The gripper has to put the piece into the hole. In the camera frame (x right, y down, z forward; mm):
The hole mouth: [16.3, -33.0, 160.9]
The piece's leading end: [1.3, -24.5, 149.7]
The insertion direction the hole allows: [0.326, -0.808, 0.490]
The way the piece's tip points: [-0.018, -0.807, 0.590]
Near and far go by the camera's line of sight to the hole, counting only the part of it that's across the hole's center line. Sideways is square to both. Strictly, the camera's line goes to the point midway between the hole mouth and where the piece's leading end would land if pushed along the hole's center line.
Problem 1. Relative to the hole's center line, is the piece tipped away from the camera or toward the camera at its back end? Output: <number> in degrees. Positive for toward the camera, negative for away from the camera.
+10
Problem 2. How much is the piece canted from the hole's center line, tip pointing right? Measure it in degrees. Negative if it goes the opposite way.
-18
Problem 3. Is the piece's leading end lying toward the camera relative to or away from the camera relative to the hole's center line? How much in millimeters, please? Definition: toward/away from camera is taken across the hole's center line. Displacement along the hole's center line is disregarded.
toward, 2.9 mm
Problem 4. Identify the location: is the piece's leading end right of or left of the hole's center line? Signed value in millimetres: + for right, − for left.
-10.8
